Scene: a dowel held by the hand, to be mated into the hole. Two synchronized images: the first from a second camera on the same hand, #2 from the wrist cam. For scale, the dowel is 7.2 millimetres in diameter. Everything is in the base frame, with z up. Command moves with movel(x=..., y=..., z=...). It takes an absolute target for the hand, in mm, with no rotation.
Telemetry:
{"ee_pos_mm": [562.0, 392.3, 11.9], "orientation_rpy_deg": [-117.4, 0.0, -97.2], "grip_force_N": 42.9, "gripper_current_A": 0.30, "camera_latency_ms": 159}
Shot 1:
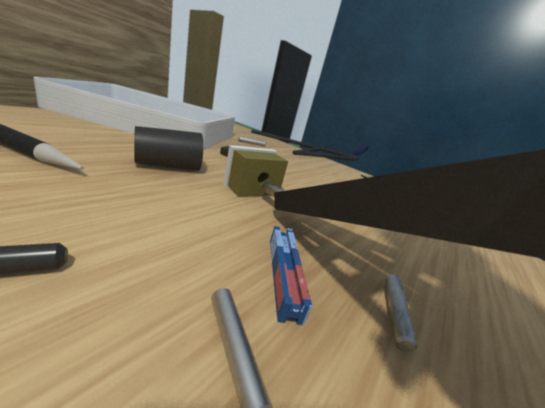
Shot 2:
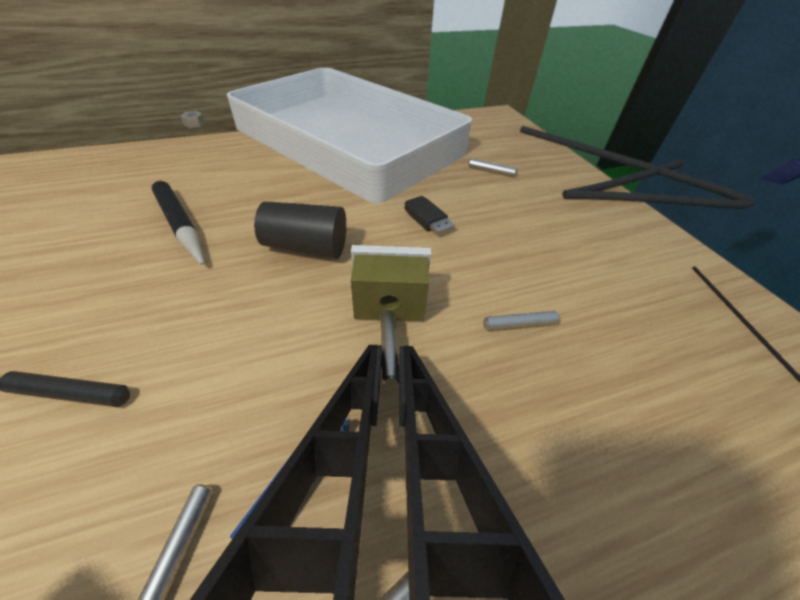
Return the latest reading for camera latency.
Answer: 159 ms

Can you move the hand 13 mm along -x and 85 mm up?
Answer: movel(x=549.0, y=392.3, z=96.9)
